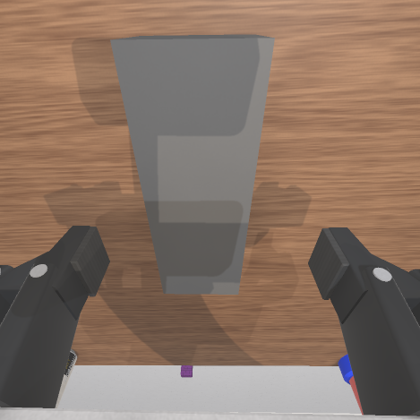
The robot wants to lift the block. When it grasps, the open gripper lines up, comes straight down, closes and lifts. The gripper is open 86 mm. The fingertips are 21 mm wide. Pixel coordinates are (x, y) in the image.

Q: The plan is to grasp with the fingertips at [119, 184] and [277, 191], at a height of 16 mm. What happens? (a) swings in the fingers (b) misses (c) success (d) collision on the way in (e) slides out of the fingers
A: c
